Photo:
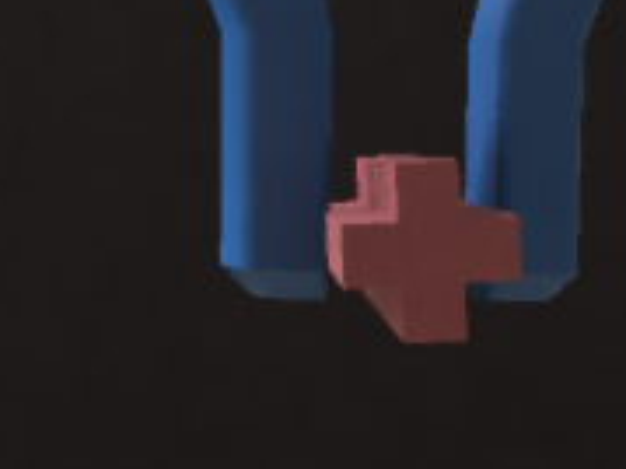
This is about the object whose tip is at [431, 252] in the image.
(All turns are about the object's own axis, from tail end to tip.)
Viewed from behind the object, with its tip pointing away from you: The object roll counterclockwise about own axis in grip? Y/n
No
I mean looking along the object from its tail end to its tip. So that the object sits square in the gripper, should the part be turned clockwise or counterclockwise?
Counterclockwise
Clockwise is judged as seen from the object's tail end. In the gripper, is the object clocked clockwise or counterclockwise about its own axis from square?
Clockwise
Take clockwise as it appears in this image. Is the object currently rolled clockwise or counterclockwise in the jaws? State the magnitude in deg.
4.1° counterclockwise
